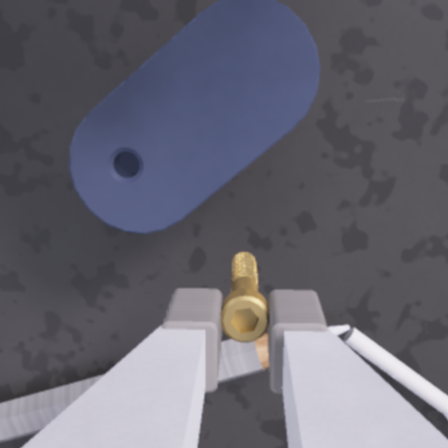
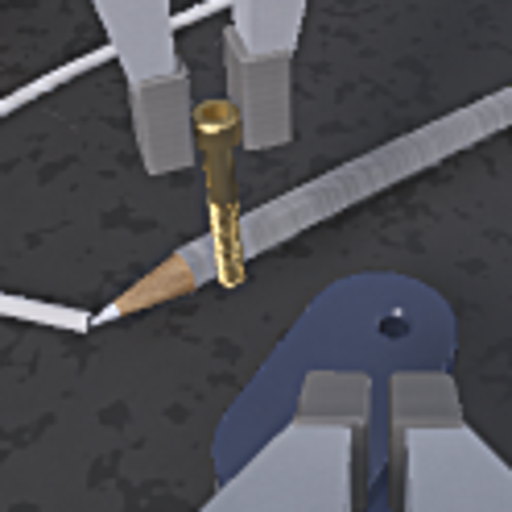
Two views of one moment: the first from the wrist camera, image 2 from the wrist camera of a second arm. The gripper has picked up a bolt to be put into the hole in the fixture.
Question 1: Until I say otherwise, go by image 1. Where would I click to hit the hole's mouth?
(125, 165)

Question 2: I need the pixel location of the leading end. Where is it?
(244, 263)

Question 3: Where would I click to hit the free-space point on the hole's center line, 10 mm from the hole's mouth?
(117, 172)

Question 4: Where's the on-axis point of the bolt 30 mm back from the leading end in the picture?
(244, 307)

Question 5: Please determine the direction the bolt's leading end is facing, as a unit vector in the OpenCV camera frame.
[-0.01, -0.31, 0.95]

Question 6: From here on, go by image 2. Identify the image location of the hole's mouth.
(394, 323)

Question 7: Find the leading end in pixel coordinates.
(231, 275)

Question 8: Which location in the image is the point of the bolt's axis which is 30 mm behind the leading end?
(218, 147)

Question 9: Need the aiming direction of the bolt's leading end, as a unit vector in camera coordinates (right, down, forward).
[-0.04, 0.58, 0.82]

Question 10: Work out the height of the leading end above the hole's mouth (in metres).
0.0021 m

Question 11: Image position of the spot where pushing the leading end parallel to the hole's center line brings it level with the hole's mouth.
(232, 283)

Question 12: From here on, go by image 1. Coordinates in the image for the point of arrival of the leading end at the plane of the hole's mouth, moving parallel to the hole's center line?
(244, 260)

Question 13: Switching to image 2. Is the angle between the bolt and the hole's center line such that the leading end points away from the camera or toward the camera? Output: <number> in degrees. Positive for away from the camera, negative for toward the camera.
1

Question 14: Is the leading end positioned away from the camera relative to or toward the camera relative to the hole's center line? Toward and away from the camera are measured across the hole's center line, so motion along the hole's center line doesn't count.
away

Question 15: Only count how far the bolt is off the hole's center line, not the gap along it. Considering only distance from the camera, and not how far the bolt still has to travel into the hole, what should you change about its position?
Move it closer to the camera

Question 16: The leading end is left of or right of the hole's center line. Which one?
left

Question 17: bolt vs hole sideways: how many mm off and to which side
28.7 mm, left

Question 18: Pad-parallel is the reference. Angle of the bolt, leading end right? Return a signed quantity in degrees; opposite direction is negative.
1

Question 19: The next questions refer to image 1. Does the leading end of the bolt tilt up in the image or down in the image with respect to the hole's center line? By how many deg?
down, 1°

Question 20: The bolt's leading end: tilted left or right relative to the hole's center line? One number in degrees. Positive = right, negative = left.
-1
